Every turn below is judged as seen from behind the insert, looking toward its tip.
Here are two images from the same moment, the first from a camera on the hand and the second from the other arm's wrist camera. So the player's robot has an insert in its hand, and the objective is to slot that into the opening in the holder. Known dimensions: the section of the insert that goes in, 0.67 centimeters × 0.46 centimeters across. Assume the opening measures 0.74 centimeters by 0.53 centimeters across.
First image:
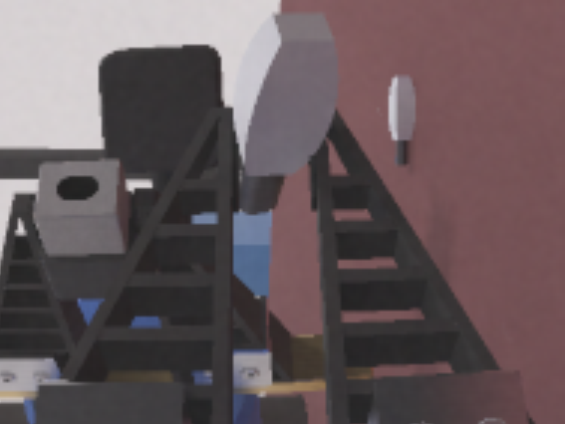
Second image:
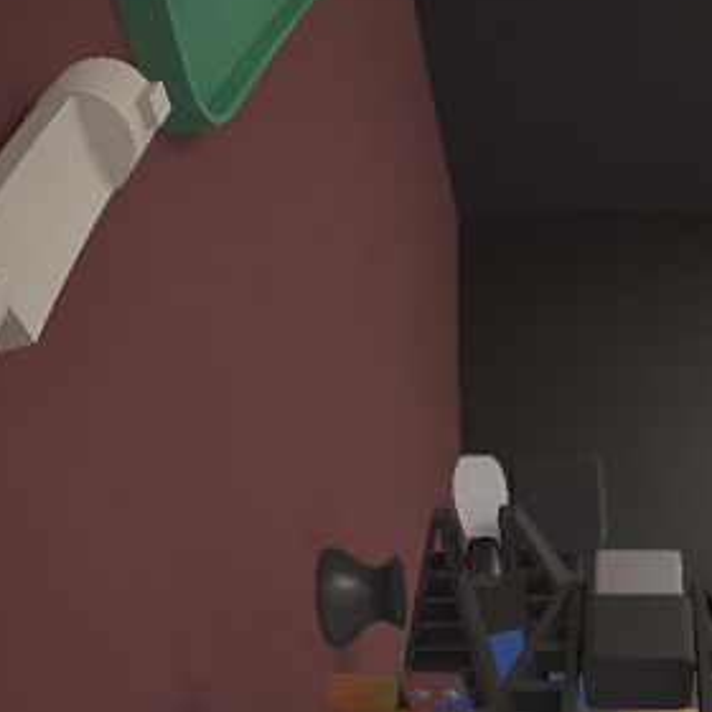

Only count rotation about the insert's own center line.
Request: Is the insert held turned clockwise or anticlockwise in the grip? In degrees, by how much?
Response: anticlockwise, 12 deg

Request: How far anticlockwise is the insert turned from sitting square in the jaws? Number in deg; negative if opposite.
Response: 12
